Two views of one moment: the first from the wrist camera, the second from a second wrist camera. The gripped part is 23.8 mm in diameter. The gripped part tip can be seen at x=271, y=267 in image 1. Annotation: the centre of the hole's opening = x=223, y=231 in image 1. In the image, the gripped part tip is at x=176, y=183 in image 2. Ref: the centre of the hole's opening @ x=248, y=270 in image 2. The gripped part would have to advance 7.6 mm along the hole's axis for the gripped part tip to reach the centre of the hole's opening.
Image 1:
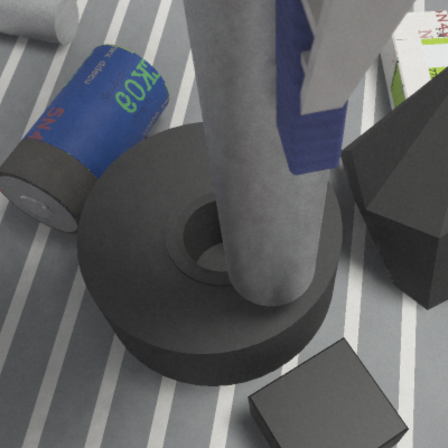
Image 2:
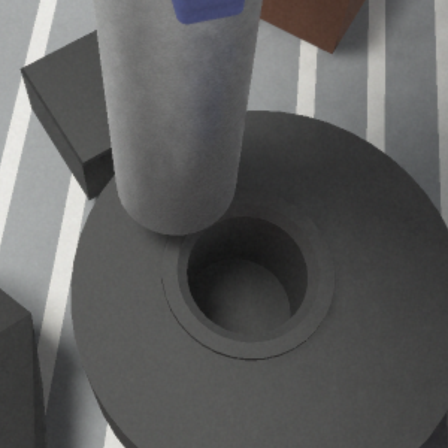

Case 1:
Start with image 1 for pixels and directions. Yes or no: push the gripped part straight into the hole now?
No. Swing the gripped part's tail end 2.6 degrees further from the camera, pivoting on its lower end. Shift the gripped part 12.5 mm to the left and 17.0 mm further from the camera. Then push it straight in.
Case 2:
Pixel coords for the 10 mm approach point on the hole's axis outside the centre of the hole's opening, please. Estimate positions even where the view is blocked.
x=220, y=214
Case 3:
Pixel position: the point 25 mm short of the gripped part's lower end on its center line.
x=270, y=226
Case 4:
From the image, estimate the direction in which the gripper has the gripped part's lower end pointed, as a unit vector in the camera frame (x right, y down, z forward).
[-0.01, 0.45, 0.89]
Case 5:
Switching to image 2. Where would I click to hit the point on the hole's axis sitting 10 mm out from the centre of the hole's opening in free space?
x=252, y=254
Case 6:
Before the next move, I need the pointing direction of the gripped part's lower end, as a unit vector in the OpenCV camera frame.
[0.01, 0.53, 0.85]
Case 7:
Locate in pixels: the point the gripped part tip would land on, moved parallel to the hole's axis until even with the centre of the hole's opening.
x=175, y=197
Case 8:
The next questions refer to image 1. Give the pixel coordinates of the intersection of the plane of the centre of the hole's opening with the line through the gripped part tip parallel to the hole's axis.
x=271, y=279
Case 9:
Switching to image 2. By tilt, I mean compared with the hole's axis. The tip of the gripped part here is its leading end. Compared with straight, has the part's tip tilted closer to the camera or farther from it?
Closer to the camera.
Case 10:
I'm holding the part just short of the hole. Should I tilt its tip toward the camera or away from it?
Away from the camera.
